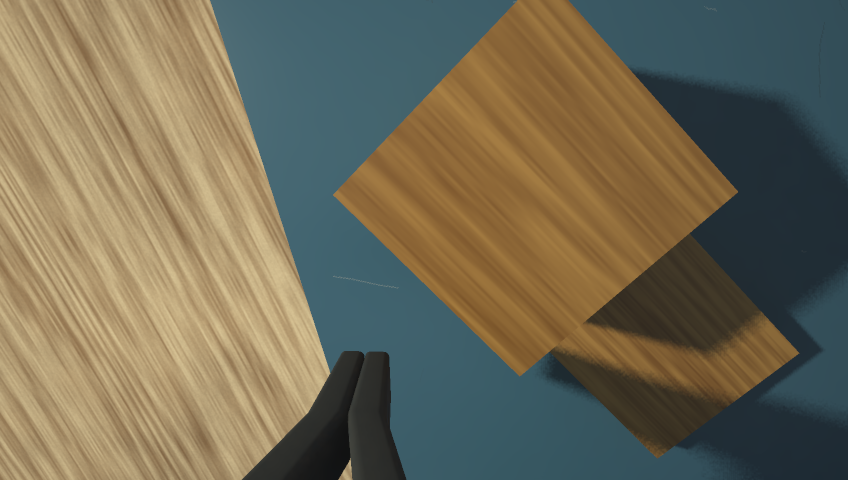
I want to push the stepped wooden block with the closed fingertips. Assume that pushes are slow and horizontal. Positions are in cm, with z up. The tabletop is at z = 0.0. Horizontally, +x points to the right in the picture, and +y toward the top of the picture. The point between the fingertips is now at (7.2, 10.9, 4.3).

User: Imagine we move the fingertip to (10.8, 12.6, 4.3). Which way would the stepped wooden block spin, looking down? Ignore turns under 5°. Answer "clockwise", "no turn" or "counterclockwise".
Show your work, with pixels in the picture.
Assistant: The push goes from (366, 376) to (527, 309).
In the picture, it goes mostly right.
The center of mass is at (544, 217). Projected to the push's height, it's at (563, 232).
The push's line passes below the center of mass.
Pushing right, below the center of mass, turns it counterclockwise.
Answer: counterclockwise
